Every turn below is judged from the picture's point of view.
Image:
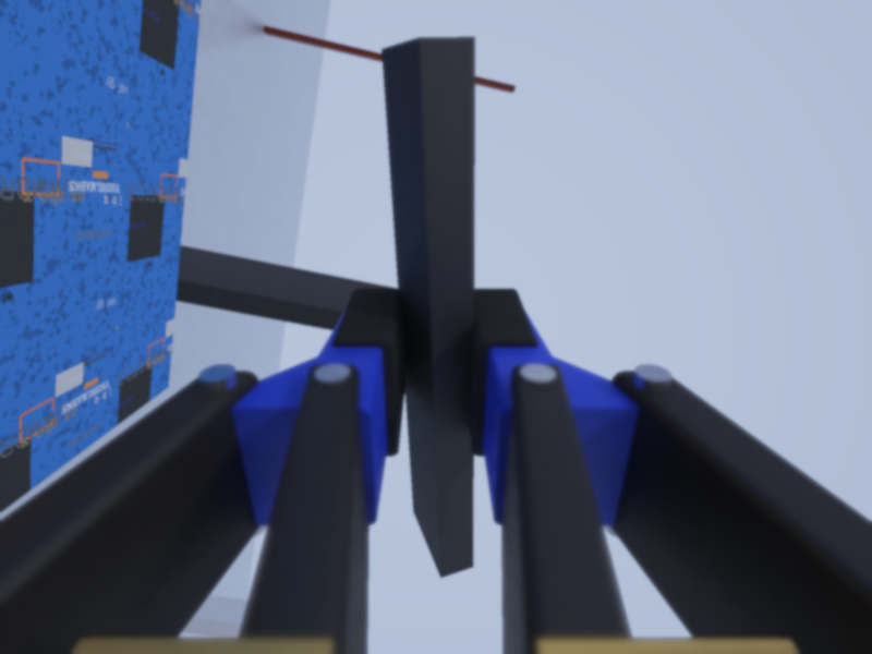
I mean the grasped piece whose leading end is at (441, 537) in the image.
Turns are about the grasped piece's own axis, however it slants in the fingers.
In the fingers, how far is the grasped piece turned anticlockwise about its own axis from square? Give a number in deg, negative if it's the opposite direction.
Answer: +19
